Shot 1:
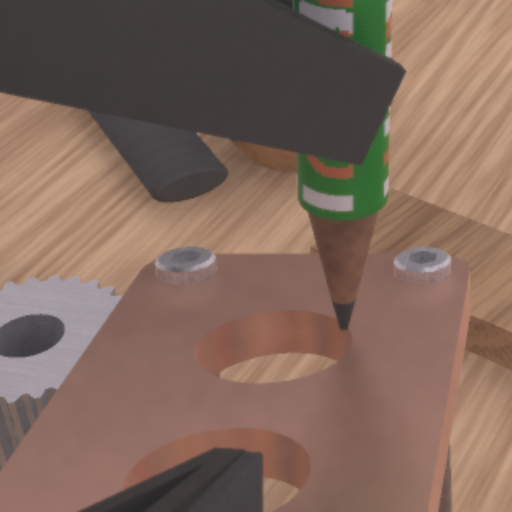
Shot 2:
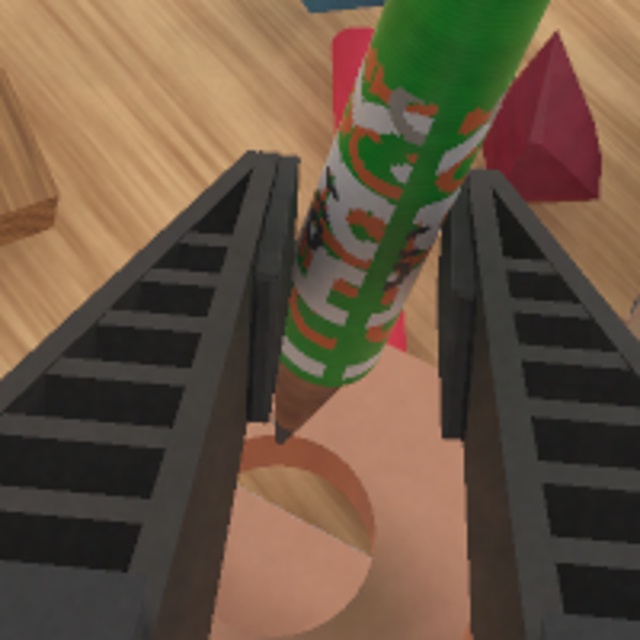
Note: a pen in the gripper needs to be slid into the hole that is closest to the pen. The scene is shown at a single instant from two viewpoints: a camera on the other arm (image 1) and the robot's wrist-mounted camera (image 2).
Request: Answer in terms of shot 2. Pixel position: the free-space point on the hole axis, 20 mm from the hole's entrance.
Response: (275, 399)
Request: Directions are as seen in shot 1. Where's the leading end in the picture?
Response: (343, 327)
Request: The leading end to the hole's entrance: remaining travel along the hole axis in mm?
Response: 0.2 mm
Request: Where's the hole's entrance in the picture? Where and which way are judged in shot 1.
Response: (275, 344)
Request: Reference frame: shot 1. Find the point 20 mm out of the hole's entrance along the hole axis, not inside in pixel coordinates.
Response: (260, 169)
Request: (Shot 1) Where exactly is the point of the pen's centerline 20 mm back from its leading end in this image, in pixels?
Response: (343, 173)
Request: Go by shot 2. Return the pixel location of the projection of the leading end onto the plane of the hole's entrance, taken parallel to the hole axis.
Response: (279, 440)
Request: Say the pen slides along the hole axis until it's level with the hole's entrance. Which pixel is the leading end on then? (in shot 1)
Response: (343, 329)
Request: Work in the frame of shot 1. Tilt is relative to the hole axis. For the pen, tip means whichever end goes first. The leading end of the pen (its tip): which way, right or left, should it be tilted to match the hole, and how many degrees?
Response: Right, 2°
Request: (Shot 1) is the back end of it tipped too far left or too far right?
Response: right
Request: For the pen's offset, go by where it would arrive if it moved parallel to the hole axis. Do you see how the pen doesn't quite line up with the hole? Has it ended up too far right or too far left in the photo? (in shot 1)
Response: It's ended up too far right.
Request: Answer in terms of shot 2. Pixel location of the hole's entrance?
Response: (275, 529)
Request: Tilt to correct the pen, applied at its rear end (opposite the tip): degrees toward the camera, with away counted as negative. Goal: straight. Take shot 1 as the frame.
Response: -12°
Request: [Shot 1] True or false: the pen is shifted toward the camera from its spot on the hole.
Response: False
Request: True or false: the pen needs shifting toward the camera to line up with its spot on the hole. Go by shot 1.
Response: True
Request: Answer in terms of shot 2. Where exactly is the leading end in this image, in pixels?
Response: (279, 439)
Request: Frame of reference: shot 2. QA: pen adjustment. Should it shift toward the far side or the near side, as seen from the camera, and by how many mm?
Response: Near side, 7.5 mm
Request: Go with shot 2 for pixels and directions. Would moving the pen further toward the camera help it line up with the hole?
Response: Yes
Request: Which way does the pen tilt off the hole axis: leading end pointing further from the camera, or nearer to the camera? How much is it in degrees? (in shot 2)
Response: 1 deg further
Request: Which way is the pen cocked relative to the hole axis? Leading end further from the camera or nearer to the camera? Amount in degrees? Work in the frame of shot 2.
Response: 1 deg further
